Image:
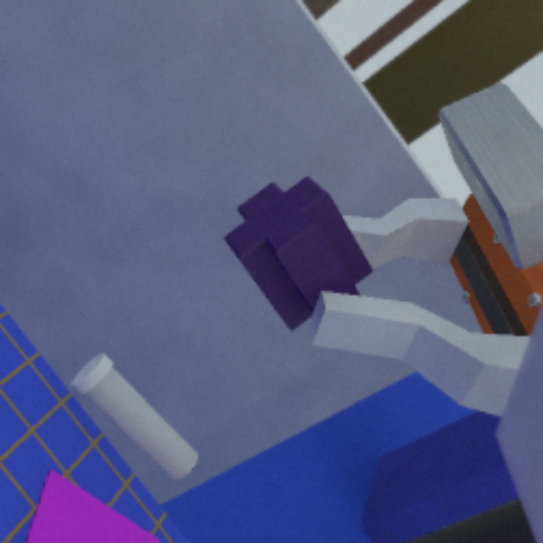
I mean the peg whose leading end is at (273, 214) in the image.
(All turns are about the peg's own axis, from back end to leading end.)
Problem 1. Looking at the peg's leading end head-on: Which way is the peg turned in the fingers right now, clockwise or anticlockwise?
anticlockwise
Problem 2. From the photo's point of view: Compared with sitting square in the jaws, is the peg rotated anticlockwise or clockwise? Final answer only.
anticlockwise
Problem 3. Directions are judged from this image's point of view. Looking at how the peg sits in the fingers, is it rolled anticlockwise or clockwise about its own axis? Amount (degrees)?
18° anticlockwise
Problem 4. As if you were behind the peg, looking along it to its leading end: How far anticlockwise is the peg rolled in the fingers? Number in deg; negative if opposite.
-18
